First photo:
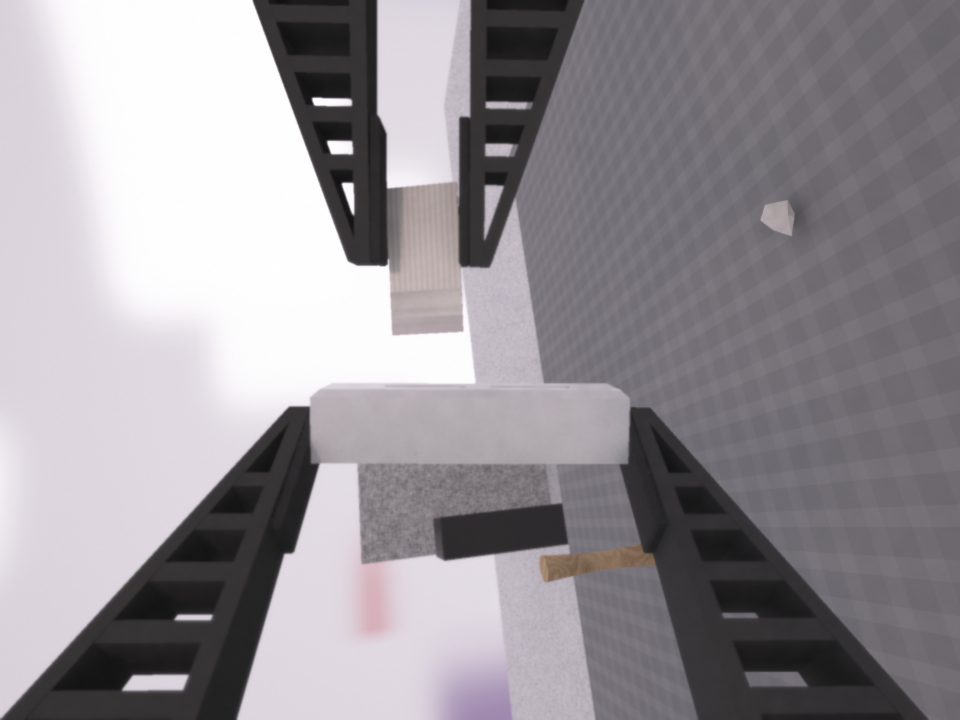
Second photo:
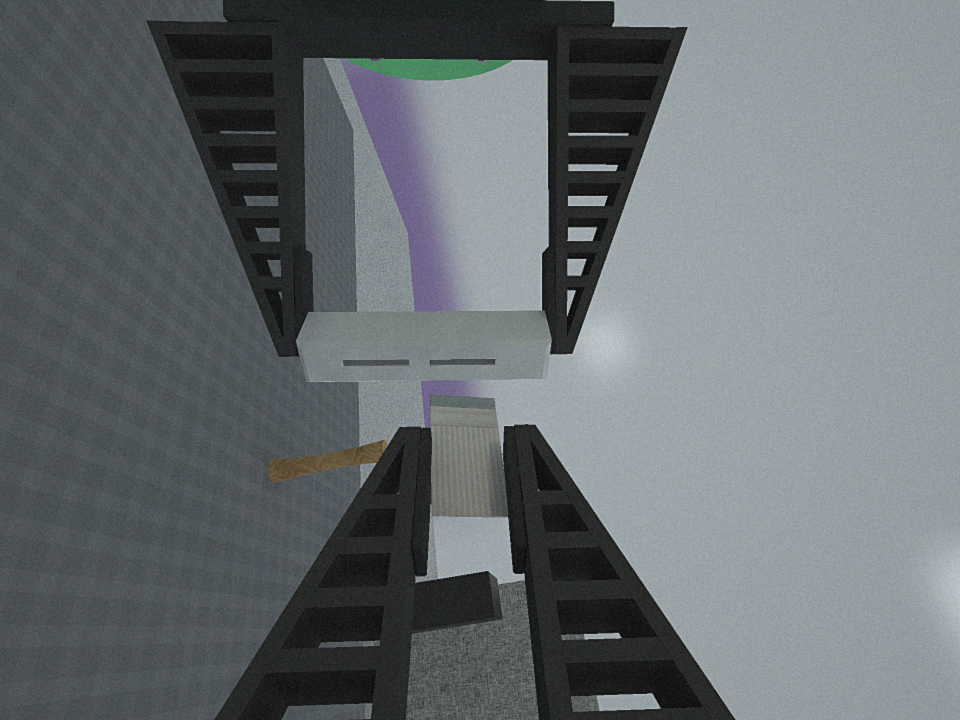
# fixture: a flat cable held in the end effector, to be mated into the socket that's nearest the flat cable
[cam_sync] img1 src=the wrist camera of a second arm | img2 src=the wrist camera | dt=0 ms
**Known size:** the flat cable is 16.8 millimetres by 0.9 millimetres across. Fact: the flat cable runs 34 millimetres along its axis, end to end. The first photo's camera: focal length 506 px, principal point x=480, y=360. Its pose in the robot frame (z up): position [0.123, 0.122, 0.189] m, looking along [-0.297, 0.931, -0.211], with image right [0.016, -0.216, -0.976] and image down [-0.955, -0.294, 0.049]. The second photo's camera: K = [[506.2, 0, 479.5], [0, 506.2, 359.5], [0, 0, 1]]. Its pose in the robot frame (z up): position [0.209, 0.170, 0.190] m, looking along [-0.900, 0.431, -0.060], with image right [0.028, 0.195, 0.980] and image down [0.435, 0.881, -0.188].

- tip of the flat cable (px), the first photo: x=427, y=334
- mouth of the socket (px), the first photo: x=426, y=386
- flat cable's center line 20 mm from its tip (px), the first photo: x=423, y=246
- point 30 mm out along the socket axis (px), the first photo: x=425, y=251
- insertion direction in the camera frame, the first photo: [-0.01, 1.00, 0.08]
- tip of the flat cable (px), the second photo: x=462, y=397
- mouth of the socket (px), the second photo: x=462, y=362
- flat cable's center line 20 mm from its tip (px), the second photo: x=467, y=461
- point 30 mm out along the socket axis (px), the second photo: x=463, y=444
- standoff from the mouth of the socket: 12 mm
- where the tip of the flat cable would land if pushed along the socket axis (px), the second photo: x=462, y=368
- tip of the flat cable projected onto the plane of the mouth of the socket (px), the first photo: x=427, y=384
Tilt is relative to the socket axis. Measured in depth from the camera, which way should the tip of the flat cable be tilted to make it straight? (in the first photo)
Away from the camera
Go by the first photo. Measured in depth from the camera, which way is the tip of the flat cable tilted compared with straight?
Toward the camera
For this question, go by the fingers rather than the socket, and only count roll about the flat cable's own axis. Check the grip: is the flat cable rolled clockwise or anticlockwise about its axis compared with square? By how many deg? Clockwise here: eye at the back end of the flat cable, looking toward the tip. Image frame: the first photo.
9° clockwise
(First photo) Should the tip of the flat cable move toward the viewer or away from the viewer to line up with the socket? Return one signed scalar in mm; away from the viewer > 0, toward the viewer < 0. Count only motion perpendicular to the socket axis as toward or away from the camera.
-2
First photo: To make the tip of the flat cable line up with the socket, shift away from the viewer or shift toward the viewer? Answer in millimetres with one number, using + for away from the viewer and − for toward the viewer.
-2
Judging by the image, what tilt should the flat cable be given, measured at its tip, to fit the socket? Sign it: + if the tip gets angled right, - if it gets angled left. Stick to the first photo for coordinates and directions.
-2°
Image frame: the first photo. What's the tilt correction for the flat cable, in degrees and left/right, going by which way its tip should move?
2° left
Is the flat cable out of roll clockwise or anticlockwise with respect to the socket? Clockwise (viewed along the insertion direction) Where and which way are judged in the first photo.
clockwise
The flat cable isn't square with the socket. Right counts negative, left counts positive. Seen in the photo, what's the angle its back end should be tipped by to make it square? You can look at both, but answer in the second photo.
3°
